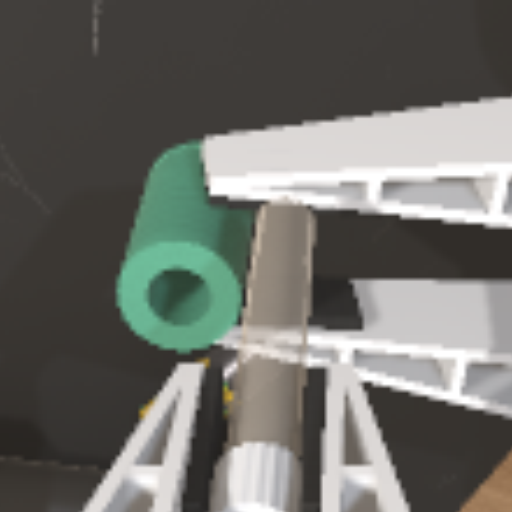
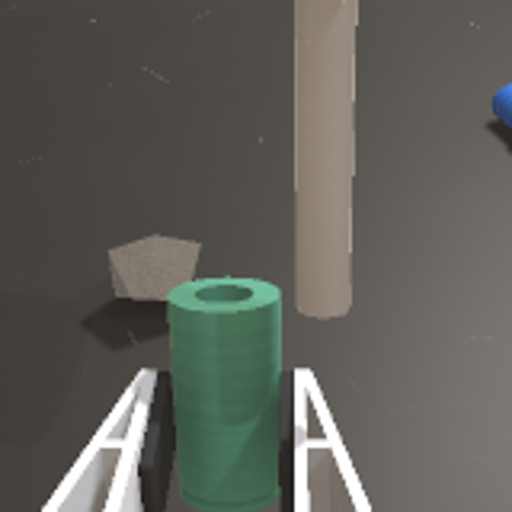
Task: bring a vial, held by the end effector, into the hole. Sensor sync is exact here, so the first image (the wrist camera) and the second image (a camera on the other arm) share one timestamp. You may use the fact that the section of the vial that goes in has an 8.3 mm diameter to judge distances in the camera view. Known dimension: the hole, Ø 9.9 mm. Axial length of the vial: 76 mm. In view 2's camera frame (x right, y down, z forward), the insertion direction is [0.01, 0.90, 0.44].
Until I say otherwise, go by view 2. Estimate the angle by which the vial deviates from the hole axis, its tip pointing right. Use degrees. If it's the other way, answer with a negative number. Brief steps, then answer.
Tip at (322, 309)
30 mm back along its center line: (324, 102)
If it were straight, that would be at (324, 102)
The difference has a component of 0.0 px right
At about 7.21 px/mm, that's 0.0 / 7.21 = 0.0 mm
Its rear end leans asin(0.0 / 30) = 0° that way
Answer: 0
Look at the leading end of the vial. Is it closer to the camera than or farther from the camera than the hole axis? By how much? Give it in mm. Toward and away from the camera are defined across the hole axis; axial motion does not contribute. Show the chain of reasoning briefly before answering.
View 2: tip at (322, 309), hole at (224, 293)
View 1: tip at (286, 220), hole at (179, 297)
Let g be the gap along the axis, d the offset away from view 2's camera, and s the offset to the right in view 2
s ≈ 15.6 mm
In view 2 it looks -2.8 mm out along the axis: 0.95 g + 0.3 d - 0.01 s = -2.8
In view 1 it looks 12.7 mm across the axis (right is positive): -0.99 d - 0.13 s = 12.7
Solving: g = 1.9 mm, d = -14.9 mm
Answer: Closer, 14.9 mm
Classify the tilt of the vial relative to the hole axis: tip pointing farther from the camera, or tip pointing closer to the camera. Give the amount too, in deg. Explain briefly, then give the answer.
If it were straight, the vial would be seen about 72° from end-on
It's seen about 72° from end-on
Its rear end leans 72 - 72 = 0°
Answer: 0 degrees
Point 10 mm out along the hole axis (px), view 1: (172, 330)
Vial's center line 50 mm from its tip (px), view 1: (267, 408)
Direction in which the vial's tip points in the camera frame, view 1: [0.02, -0.60, 0.80]
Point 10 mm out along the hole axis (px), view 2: (221, 234)
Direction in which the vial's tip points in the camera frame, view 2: [0.01, 0.90, 0.44]
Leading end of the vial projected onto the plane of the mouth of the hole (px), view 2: (322, 322)
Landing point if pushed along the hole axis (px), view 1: (286, 214)
